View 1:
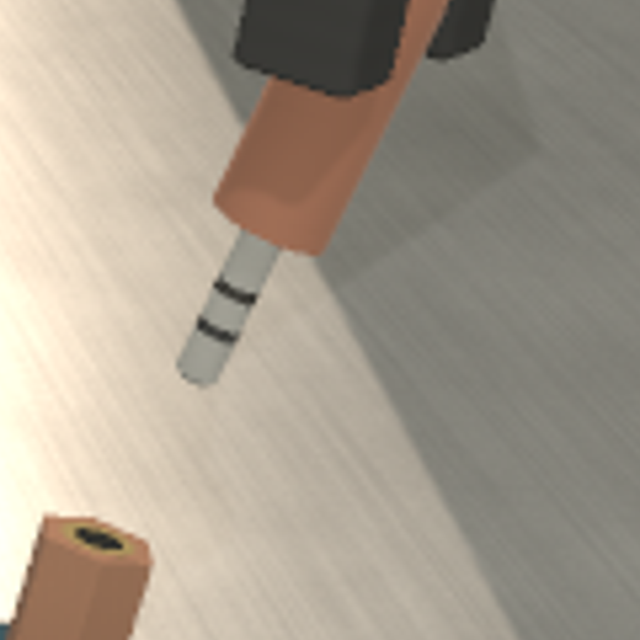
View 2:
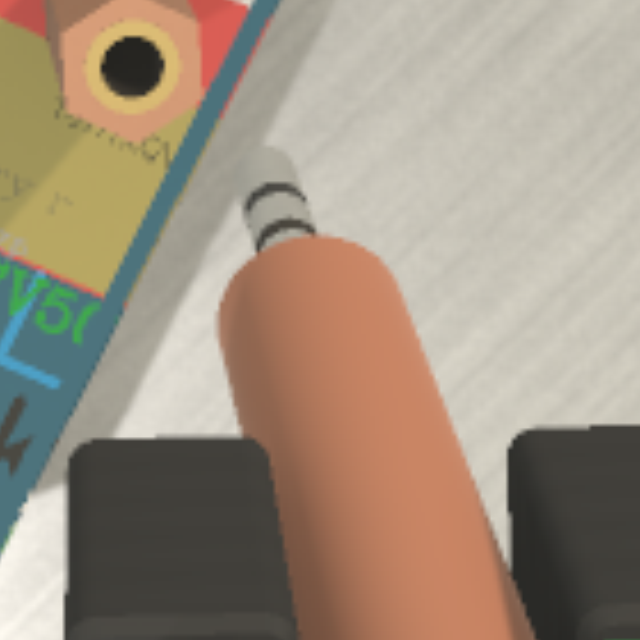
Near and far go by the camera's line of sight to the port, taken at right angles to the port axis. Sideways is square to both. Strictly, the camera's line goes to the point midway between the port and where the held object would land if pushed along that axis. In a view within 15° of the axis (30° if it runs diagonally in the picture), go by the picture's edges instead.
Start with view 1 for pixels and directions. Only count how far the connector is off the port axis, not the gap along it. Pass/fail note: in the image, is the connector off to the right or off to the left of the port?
Off to the right

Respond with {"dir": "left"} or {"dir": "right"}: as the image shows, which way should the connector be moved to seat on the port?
{"dir": "left"}

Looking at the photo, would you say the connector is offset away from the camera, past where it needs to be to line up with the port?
Yes

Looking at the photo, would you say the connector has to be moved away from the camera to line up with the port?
No

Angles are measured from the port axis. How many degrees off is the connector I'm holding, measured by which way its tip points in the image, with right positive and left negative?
-8°

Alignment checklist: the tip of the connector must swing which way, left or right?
right

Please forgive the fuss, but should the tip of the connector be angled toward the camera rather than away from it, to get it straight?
Yes
